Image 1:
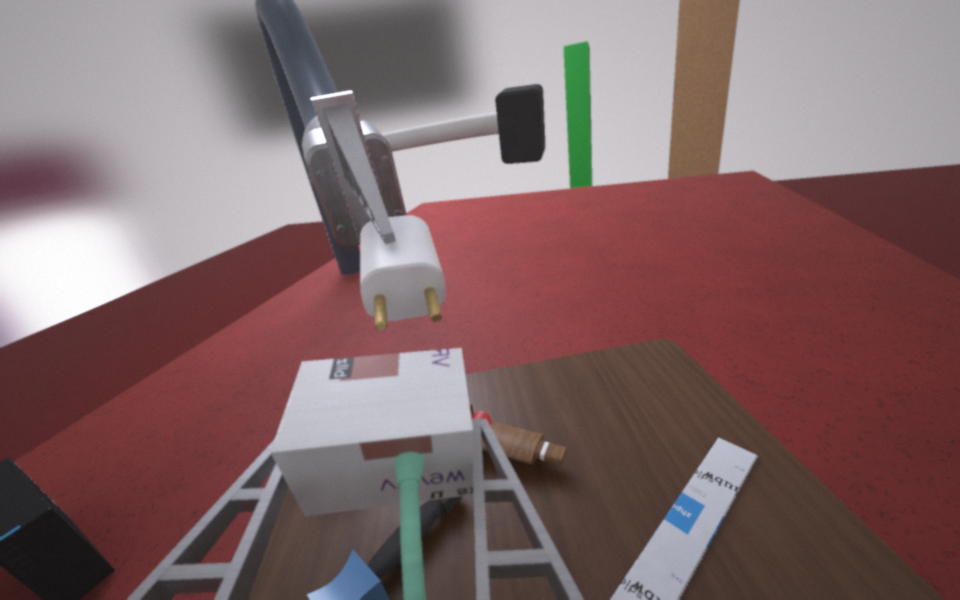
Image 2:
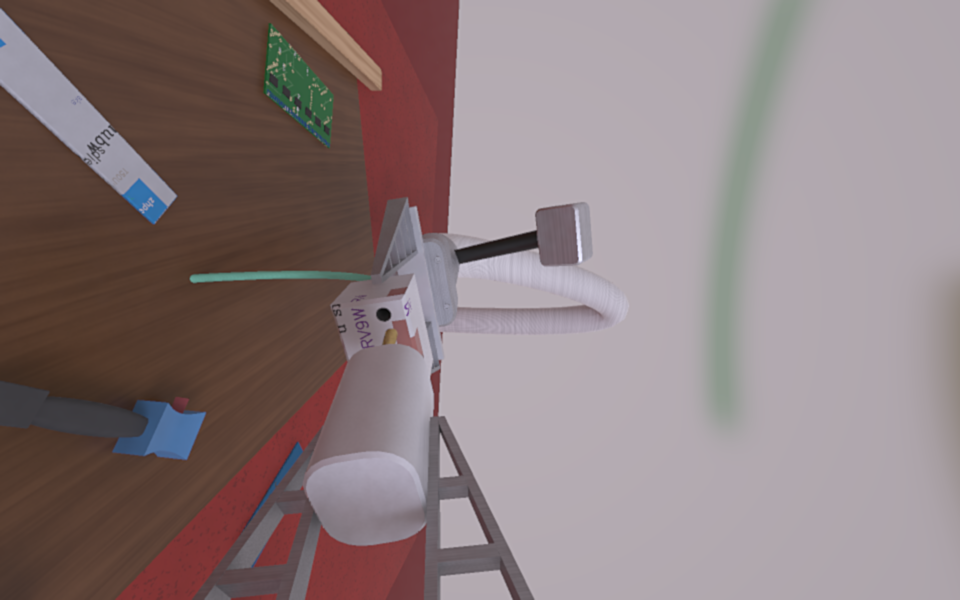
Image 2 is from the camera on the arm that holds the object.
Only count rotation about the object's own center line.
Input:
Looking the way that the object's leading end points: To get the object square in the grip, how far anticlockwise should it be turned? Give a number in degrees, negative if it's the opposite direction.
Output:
-6
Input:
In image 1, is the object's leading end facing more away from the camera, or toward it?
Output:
toward
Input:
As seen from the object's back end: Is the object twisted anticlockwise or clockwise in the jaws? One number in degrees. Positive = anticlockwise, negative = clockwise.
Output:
6
